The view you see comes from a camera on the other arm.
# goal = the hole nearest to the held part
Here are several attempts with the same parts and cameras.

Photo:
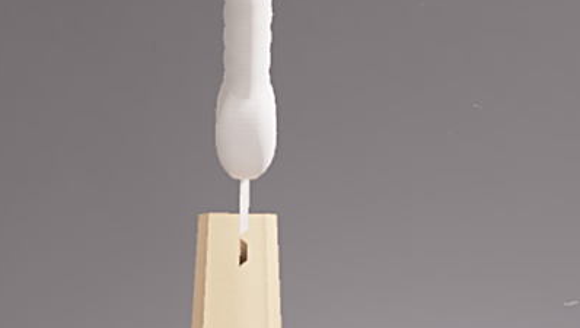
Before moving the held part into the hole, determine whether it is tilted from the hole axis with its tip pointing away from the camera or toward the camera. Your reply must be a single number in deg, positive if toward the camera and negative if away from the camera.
0

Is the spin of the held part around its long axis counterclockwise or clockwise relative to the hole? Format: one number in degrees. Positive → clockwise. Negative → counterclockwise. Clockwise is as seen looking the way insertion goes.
0

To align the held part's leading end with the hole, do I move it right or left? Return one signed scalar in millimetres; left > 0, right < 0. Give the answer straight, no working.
0.0

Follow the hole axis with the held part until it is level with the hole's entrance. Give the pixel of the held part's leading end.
[243, 251]

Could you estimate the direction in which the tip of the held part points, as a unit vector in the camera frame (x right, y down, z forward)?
[-0.01, 0.81, 0.59]

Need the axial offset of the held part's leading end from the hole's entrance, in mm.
5.8

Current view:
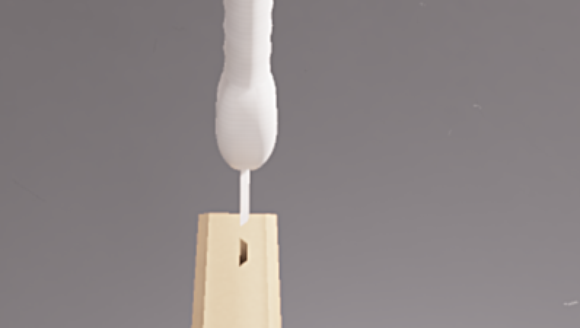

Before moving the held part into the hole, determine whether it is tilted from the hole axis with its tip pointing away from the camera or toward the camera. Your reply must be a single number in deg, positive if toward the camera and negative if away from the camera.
0

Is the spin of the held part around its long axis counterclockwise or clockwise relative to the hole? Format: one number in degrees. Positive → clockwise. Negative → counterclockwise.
0

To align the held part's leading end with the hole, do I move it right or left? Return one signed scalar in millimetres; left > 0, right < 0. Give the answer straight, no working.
0.0

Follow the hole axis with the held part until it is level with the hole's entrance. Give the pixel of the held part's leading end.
[243, 251]

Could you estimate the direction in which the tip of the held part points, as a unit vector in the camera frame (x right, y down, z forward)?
[-0.01, 0.81, 0.59]

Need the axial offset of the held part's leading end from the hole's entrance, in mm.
7.3

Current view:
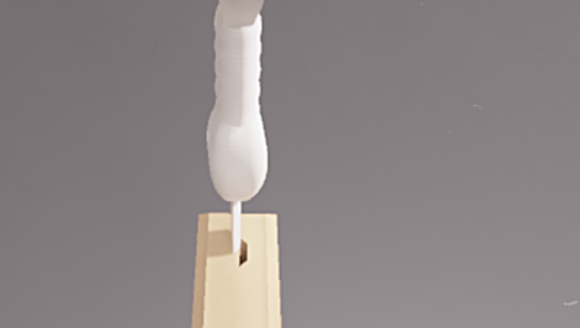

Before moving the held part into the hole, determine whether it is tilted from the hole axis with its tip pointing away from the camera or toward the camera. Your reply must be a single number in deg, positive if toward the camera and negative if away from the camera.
0

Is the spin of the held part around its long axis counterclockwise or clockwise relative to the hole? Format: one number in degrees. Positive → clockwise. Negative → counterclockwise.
-5

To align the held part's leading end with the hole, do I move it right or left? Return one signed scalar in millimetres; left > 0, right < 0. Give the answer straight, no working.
-1.2

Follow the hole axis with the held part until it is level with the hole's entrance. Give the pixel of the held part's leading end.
[235, 241]

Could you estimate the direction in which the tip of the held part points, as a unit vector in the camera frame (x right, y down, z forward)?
[-0.01, 0.81, 0.59]

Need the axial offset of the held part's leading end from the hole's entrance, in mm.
0.1

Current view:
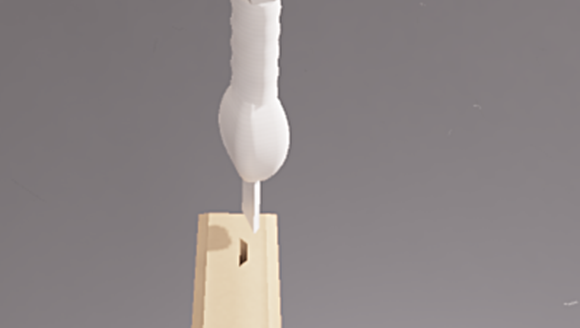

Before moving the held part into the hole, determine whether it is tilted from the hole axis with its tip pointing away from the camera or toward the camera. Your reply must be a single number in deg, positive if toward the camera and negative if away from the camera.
0

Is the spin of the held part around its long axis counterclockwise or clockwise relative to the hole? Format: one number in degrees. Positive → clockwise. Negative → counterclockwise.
-19

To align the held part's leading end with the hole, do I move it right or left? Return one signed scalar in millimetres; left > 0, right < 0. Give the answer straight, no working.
1.0

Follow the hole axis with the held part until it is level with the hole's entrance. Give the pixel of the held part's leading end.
[251, 232]

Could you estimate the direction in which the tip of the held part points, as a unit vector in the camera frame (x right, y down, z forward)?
[0.00, 0.81, 0.59]

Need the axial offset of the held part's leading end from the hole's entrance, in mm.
2.1

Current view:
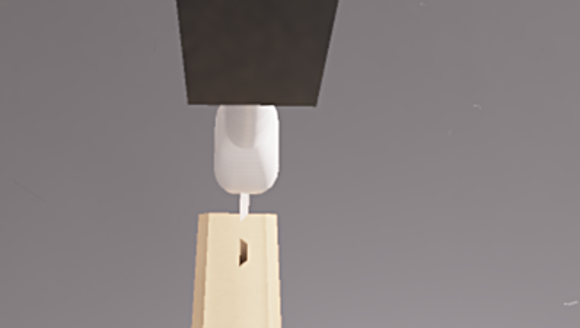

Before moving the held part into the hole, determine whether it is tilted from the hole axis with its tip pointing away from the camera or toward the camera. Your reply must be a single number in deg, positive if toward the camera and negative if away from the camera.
-24

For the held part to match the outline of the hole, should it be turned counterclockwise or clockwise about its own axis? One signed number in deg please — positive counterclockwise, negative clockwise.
0

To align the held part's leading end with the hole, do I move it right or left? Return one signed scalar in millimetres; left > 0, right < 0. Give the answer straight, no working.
-0.1

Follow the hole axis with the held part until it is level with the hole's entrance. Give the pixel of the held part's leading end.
[243, 252]

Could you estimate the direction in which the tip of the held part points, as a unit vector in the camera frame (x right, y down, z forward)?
[-0.01, 0.51, 0.86]

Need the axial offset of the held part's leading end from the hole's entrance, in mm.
9.0
